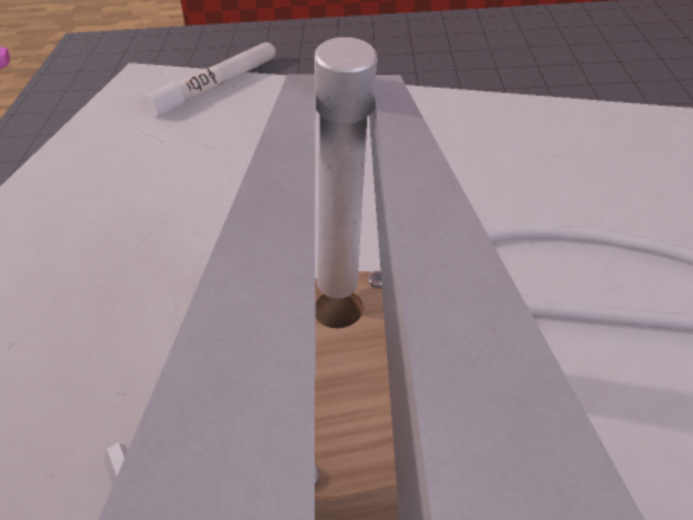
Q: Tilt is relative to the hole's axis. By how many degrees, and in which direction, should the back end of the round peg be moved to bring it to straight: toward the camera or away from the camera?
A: 6°, away from the camera
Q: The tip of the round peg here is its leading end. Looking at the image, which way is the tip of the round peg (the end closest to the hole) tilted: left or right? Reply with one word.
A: left
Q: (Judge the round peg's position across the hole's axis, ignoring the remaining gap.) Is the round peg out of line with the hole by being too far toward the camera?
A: No
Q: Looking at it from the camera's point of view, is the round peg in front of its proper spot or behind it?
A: behind
